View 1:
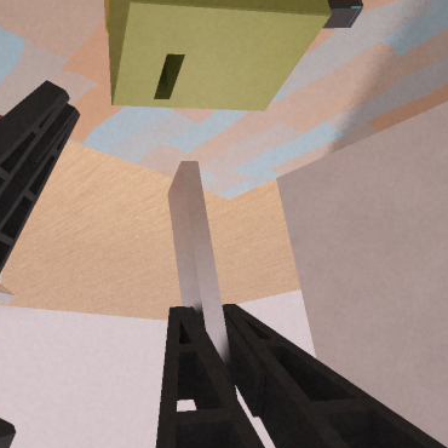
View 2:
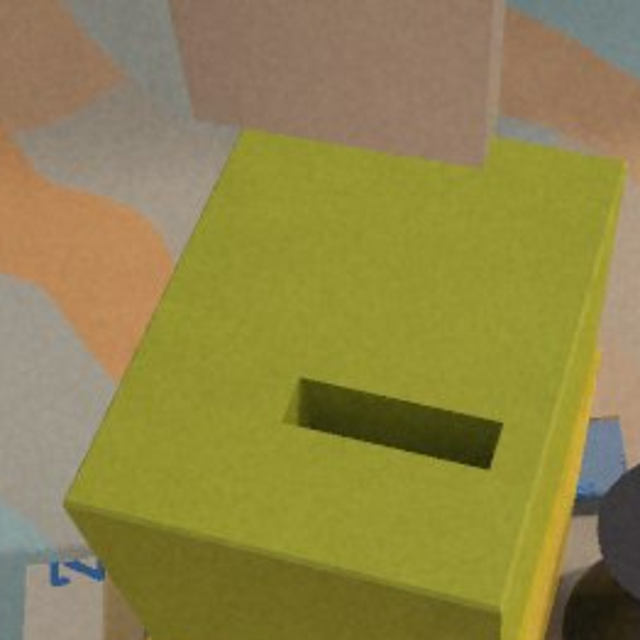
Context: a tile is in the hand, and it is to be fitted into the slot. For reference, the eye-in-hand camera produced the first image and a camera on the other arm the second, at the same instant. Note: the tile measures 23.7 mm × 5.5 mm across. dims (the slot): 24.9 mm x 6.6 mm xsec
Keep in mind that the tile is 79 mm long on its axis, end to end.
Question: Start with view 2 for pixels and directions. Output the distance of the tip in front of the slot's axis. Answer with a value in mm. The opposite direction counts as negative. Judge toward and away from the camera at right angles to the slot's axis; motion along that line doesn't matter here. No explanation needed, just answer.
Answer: -0.5

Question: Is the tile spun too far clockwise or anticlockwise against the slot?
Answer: anticlockwise

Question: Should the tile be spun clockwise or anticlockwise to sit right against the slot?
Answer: clockwise

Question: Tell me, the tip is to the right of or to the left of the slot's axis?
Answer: Left

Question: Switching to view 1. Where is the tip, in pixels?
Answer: (181, 178)

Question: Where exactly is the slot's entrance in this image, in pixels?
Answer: (168, 78)

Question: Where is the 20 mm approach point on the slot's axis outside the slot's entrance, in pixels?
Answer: (173, 122)

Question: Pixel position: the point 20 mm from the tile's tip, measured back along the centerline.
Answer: (189, 234)

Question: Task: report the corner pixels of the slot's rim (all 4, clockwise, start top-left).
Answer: (167, 53), (185, 54), (169, 99), (153, 98)

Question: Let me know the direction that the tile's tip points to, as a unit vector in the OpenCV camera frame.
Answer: [-0.08, -0.92, 0.38]

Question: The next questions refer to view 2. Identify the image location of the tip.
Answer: (345, 122)

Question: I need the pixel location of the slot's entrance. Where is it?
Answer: (392, 422)

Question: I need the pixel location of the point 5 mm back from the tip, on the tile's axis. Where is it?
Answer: (341, 69)

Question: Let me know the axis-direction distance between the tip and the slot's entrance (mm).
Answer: 43.4

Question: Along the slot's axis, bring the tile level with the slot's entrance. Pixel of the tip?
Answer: (381, 420)

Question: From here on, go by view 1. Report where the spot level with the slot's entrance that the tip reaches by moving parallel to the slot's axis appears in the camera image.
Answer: (169, 75)
